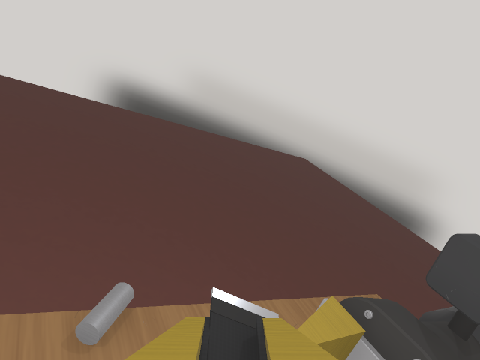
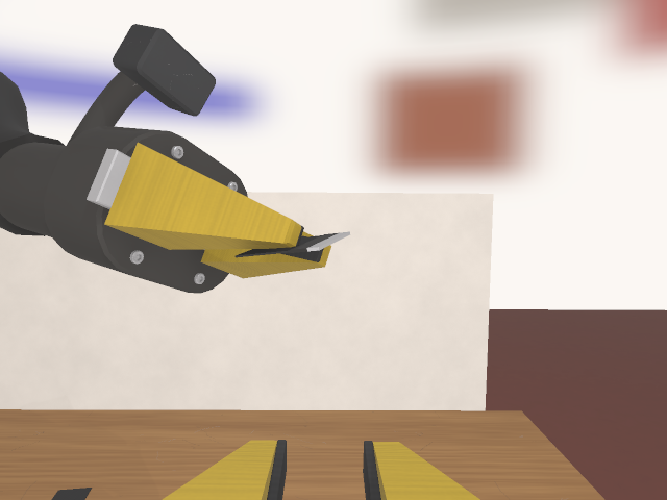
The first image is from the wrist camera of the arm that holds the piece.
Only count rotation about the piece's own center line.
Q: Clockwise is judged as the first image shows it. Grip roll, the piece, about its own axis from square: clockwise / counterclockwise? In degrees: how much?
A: 29° clockwise
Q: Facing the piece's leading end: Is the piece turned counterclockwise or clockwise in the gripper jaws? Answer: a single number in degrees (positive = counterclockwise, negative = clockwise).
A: 29
